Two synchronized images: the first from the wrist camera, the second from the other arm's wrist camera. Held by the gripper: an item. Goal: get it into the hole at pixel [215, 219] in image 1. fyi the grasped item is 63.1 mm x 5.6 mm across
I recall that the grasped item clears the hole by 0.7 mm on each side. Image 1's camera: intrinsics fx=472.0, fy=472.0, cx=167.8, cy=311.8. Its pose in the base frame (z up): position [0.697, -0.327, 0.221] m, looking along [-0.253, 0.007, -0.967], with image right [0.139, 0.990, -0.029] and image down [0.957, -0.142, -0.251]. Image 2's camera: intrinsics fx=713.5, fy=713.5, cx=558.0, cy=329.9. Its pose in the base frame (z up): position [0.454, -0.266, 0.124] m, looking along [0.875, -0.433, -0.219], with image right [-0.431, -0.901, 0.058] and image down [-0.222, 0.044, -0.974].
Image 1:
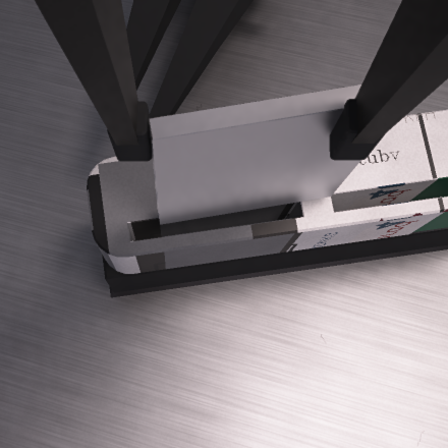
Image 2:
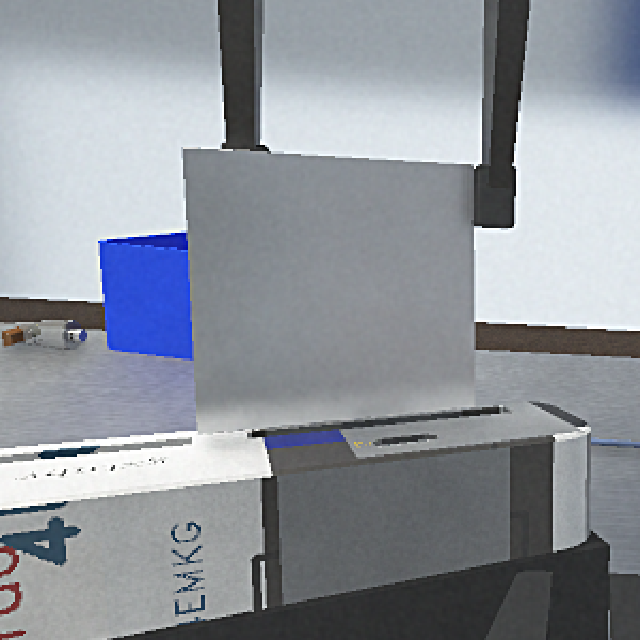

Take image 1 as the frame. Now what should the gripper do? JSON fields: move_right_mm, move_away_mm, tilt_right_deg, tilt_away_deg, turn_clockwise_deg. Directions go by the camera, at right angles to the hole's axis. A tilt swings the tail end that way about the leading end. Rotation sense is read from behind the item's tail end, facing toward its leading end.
{"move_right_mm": -8.1, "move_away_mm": -8.0, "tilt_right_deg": 0, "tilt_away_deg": 0, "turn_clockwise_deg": 1}
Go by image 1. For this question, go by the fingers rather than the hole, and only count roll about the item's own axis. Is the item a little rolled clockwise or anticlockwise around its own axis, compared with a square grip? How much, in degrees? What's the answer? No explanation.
11° anticlockwise
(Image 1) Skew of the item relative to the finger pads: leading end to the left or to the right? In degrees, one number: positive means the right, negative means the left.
-2
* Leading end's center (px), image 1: [244, 203]
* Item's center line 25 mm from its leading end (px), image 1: [255, 173]
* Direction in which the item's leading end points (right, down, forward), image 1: [0.01, 0.15, 0.99]
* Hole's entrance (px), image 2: [387, 420]
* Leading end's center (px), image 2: [345, 417]
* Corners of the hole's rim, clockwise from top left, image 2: [246, 430], [503, 406], [512, 411], [248, 438]
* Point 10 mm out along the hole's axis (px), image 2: [387, 381]
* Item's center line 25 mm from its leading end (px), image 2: [342, 313]
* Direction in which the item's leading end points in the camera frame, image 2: [-0.01, 0.99, 0.12]
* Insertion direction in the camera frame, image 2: [-0.01, 0.99, 0.12]
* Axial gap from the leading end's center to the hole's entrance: 2.7 mm
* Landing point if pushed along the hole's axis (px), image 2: [345, 428]
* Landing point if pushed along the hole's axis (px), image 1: [243, 206]
